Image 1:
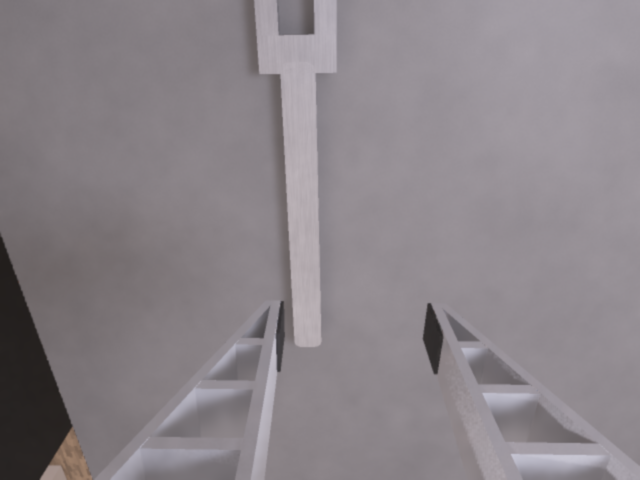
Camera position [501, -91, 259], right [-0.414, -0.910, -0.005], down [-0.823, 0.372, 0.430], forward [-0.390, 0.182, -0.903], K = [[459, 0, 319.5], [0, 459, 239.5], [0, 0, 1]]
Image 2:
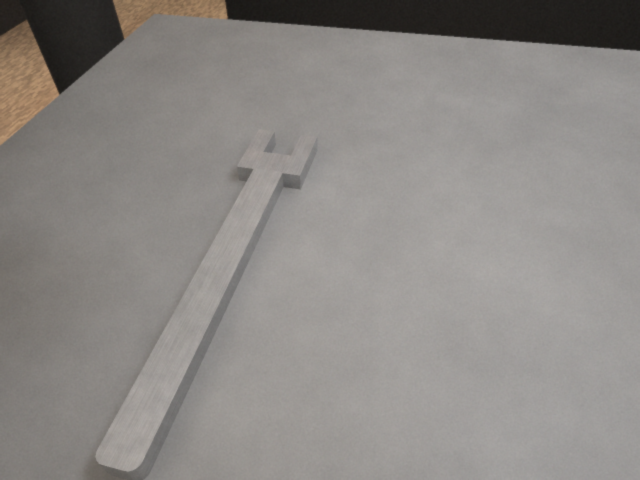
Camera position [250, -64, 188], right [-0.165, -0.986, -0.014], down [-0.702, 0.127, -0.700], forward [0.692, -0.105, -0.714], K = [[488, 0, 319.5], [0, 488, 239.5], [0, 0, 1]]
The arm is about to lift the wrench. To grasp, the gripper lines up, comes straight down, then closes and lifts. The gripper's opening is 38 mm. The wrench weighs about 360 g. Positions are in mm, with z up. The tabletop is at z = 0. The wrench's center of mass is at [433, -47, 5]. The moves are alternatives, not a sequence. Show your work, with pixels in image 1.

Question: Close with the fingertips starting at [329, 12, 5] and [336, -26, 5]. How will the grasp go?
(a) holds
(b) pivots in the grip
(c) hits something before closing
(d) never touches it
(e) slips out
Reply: Open fingertips: [290, 343] and [335, 316]
Their height above the table: 5 mm
Way in: clear.
The fingers overlap it by 5 mm from their tips.
Width at the pads: 24 mm
Once gripped, the pads press on it about 15° from head-on.
Weight: about 360 g
Center of mass: [302, 176], 110 mm horizontally from the middle of where it's gripped
That's more twist than the pads can resist.
Answer: b

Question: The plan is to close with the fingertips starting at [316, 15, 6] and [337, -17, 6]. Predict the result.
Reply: Open fingertips: [293, 359] and [322, 321]
Their height above the table: 6 mm
Way in: a finger hits the wrench at [315, 320].
Answer: A finger hits the wrench on the way in.
